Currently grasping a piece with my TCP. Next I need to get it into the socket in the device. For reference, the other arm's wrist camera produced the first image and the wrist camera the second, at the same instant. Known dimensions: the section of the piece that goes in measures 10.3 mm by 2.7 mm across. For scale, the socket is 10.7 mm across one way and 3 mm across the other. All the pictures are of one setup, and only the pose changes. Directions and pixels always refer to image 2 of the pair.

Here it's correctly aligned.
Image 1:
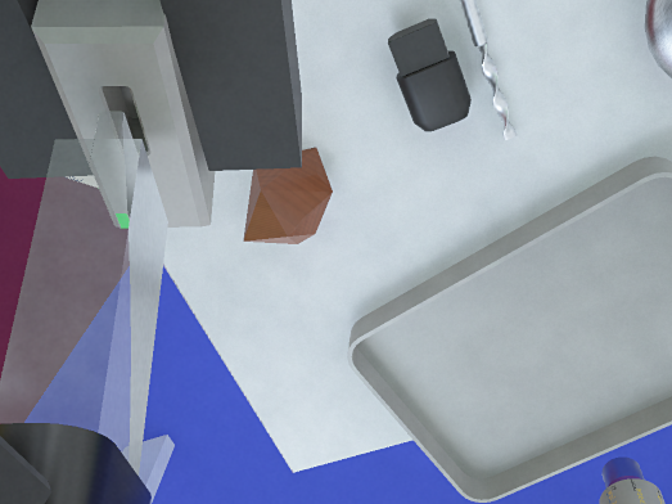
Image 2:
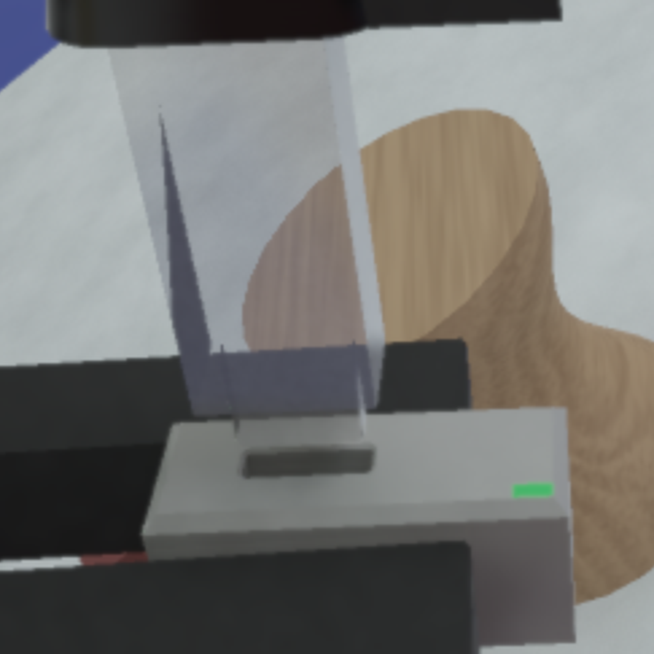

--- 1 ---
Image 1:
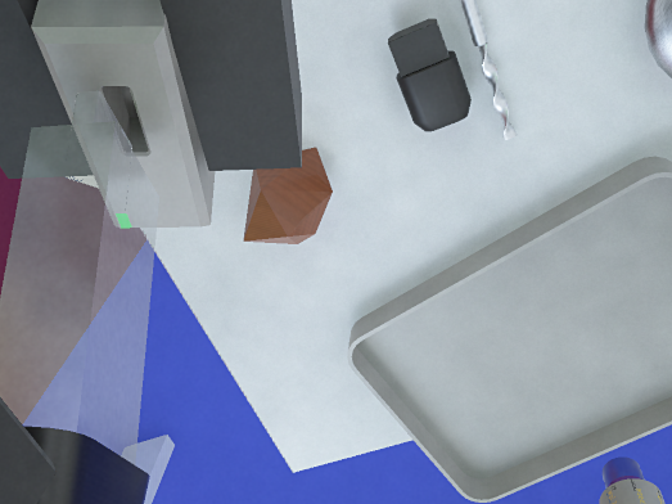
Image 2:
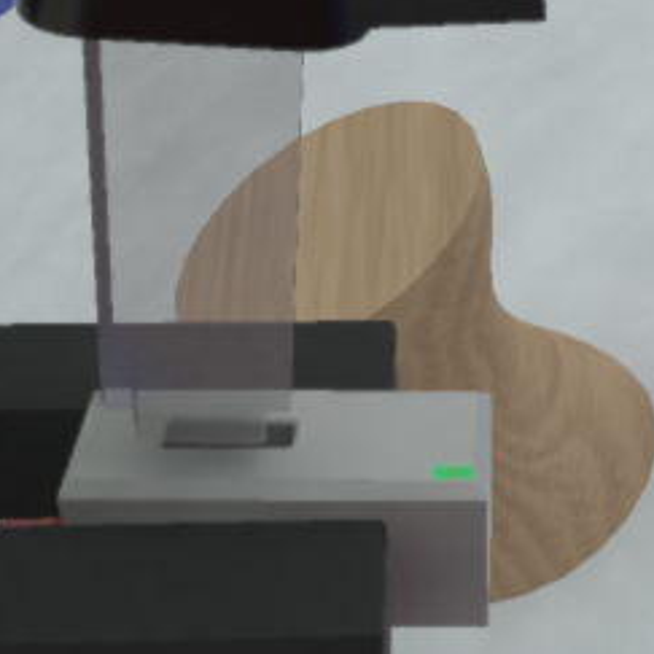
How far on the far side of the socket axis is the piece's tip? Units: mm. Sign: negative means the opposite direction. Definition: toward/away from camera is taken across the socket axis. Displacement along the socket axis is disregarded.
-1.1

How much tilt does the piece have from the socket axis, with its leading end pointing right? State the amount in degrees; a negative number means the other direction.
-6

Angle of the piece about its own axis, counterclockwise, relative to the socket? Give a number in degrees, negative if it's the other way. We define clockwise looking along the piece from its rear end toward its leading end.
6

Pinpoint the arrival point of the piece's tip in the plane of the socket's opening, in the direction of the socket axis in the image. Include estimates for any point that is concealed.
x=203, y=445

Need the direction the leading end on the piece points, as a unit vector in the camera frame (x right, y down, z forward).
[-0.14, 0.80, 0.58]

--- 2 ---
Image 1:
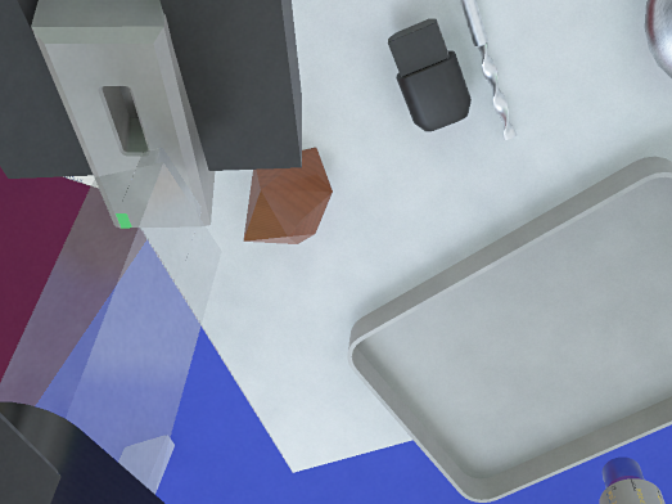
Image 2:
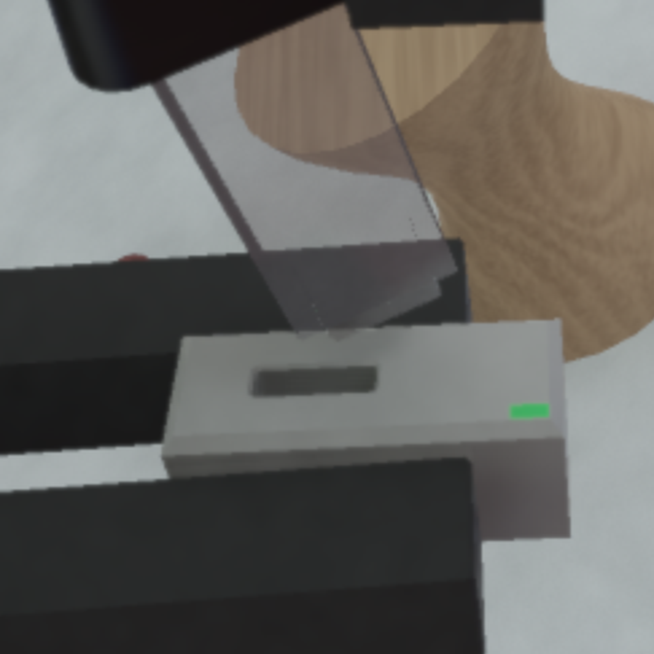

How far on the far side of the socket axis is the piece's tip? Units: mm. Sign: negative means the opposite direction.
3.1

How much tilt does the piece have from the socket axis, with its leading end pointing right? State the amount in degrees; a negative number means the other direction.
10

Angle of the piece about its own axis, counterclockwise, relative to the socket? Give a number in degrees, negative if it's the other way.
20

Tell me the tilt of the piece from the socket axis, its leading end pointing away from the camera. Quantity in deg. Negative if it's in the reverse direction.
5

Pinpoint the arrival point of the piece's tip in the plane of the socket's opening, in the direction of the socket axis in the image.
x=388, y=335

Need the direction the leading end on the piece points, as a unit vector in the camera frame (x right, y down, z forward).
[0.17, 0.57, 0.80]

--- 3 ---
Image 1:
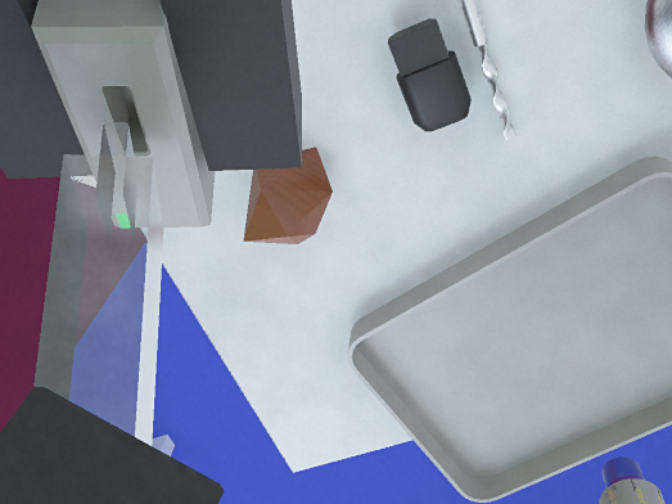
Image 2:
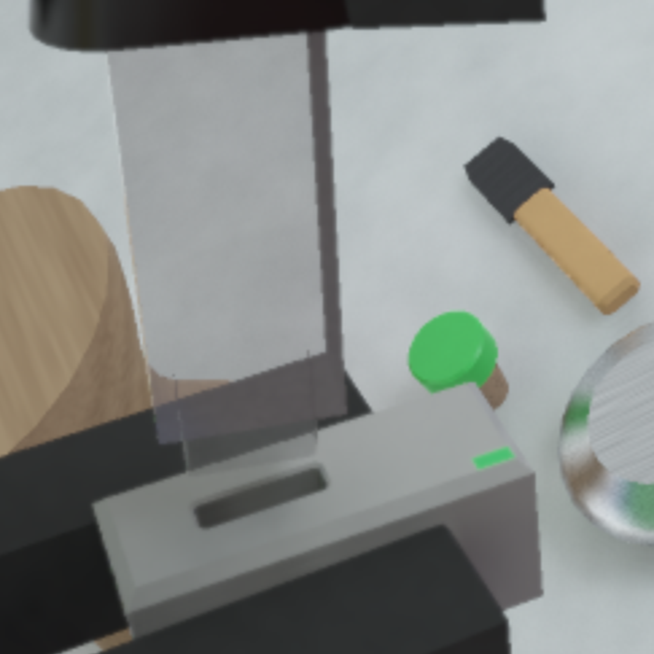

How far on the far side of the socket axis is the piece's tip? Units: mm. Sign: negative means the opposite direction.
0.0

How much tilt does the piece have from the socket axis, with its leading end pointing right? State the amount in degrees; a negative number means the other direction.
-5

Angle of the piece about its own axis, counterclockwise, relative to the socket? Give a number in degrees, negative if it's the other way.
-7

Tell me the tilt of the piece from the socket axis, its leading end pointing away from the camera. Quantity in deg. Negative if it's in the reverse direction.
-3

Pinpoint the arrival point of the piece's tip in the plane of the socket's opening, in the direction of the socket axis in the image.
x=259, y=494

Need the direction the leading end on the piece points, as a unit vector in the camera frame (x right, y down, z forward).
[-0.04, 0.85, 0.53]
